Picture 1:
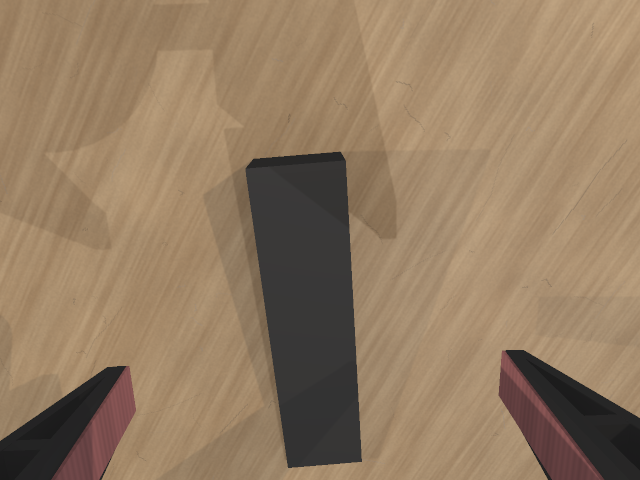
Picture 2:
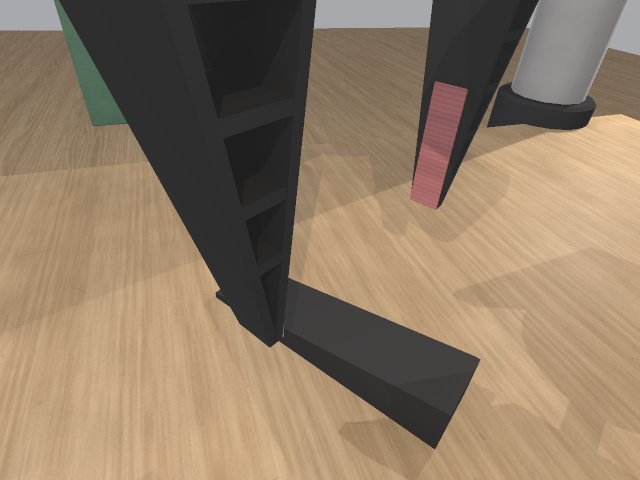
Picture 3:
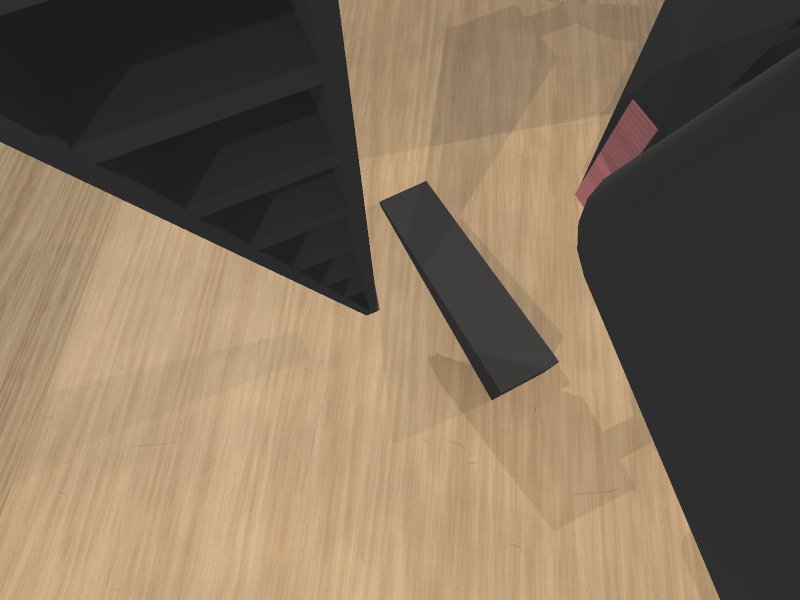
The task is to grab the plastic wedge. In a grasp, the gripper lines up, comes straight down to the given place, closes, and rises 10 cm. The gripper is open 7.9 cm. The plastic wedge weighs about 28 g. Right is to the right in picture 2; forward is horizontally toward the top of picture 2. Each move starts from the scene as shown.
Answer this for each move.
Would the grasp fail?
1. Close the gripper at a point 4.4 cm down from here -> No
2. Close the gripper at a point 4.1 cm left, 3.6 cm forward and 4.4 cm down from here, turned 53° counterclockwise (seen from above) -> Yes
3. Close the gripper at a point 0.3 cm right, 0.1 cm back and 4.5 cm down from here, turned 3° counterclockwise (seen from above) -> No
